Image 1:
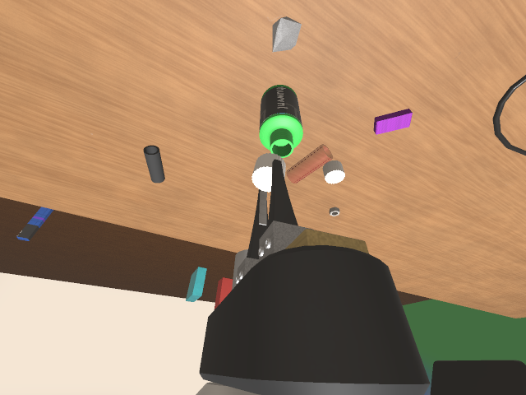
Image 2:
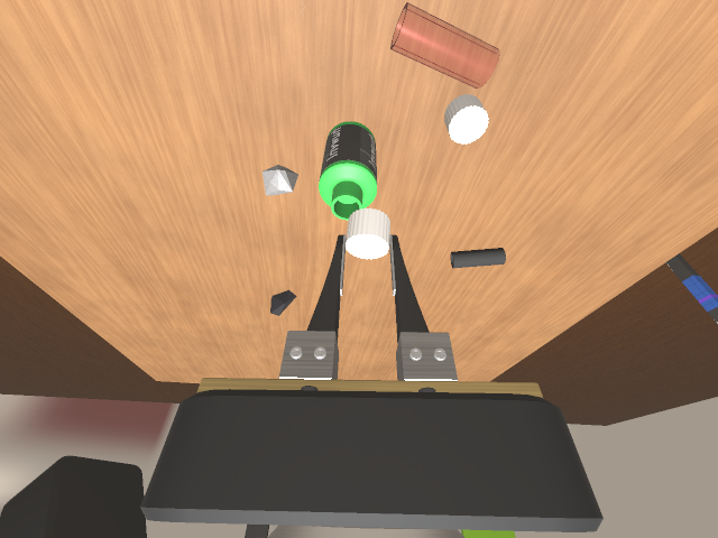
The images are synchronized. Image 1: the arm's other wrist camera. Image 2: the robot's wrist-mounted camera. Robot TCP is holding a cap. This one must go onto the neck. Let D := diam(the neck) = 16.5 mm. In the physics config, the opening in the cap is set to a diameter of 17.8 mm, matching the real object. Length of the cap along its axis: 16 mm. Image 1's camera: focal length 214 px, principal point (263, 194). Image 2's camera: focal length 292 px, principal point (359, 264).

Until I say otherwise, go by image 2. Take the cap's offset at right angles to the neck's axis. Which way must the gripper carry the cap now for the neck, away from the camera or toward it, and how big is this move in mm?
Toward the camera, 3 mm.
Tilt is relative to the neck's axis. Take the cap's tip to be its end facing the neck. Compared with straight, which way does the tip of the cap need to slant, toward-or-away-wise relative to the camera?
Away from the camera
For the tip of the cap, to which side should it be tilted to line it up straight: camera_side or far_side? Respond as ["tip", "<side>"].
["tip", "far_side"]
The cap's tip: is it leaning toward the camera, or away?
toward
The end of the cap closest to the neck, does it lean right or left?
It leans right.
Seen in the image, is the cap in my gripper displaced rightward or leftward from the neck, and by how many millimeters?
Rightward, 12 mm
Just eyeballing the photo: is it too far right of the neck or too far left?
It's too far right.
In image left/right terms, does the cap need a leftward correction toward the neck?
Yes
